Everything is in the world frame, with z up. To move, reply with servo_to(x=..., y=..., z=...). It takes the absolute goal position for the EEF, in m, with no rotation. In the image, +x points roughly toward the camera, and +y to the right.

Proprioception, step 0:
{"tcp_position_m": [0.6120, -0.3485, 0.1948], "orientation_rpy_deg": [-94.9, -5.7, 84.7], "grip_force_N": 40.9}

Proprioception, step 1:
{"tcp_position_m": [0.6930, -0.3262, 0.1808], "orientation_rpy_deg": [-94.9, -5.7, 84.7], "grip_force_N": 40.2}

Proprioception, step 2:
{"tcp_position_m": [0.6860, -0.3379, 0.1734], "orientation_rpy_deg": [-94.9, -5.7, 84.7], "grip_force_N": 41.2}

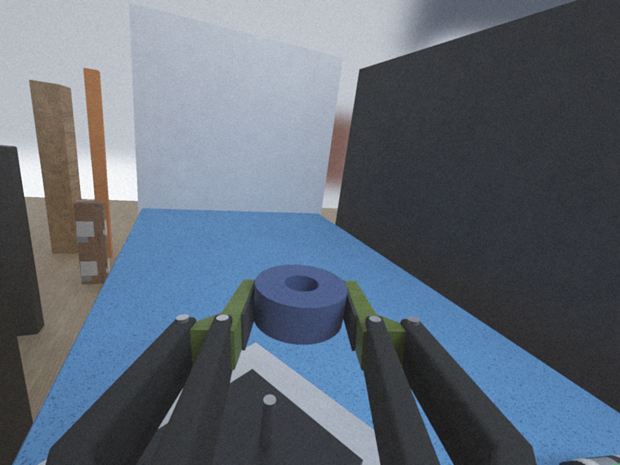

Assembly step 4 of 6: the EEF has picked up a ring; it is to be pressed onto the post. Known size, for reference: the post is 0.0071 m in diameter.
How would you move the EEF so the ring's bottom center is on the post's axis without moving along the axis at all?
servo_to(x=0.6854, y=-0.3477, z=0.1734)

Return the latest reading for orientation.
[-94.9, -5.7, 84.7]
